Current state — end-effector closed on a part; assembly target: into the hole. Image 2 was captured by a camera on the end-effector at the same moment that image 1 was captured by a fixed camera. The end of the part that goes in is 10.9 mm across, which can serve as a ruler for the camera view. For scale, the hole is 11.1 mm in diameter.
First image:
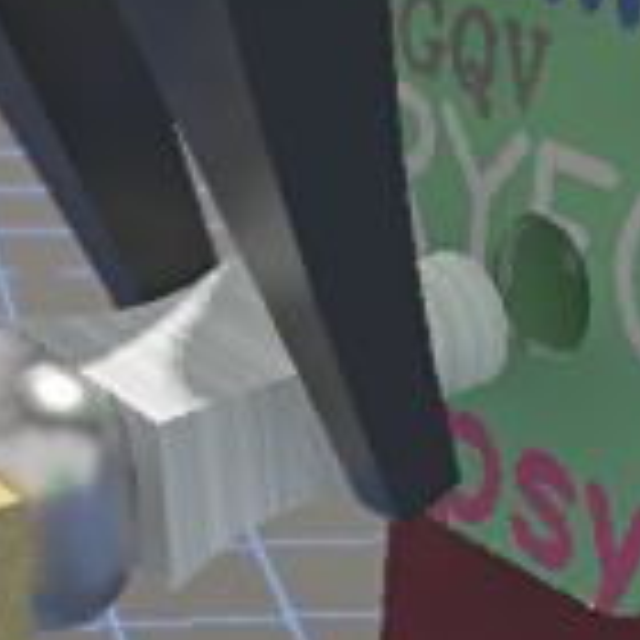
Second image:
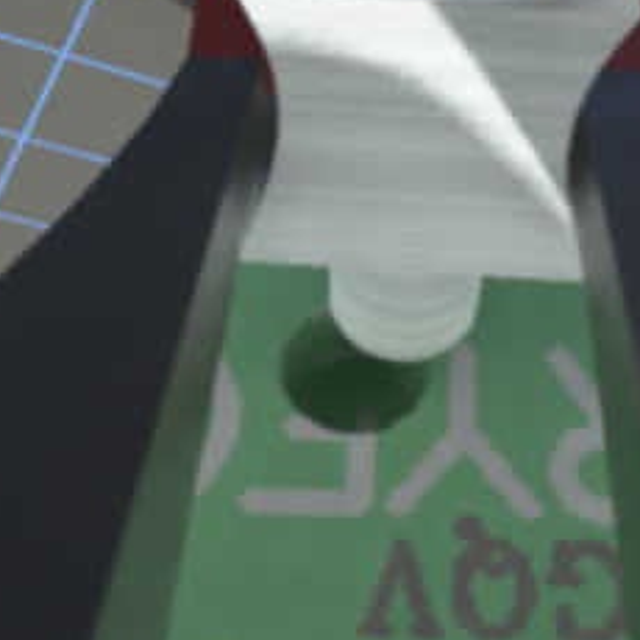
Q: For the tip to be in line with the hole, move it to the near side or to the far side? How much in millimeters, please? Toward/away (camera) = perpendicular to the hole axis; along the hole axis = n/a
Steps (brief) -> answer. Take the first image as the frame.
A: The first image: tip at (469, 315), hole at (541, 287)
The second image: tip at (402, 303), hole at (356, 363)
Let g be the gap along the axis, d the offset away from the first image's camera, and s the offset downward in the first image
s ≈ 1.0 mm
In the first image it looks 6.0 mm out along the axis: 0.78 g + 0.63 d = 6.0
In the second image it looks 3.5 mm across the axis (right is positive): 0.93 d - 0.36 s = 3.5
Solving: g = 4.3 mm, d = 4.2 mm
Answer: 4.2 mm to the near side
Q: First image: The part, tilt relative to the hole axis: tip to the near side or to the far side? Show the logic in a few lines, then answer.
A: Tip at (469, 315)
30 mm back along its center line: (141, 430)
If it were straight, that would be at (150, 381)
The difference has a component of 22.5 px to the far side
At about 7.14 px/mm, that's 22.5 / 7.14 = 3.2 mm
Its tail end leans asin(3.2 / 30) = 6° that way, so its tip points to the near side
Answer: Near side
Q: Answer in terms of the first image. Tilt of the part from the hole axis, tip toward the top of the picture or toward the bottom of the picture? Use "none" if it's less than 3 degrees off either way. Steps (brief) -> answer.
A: Tip at (469, 315)
30 mm back along its center line: (141, 430)
If it were straight, that would be at (150, 381)
The difference has a component of 46.9 px toward the bottom of the picture
At about 13.67 px/mm, that's 46.9 / 13.67 = 3.4 mm
Its tail end leans asin(3.4 / 30) = 7° that way, so its tip points toward the top of the picture
Answer: Up
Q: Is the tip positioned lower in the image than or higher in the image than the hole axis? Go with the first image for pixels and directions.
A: Lower
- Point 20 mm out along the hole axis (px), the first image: (337, 329)
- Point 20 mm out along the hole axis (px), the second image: (353, 212)
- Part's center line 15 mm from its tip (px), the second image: (417, 162)
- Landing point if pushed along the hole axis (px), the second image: (402, 333)
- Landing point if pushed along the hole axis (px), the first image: (511, 306)
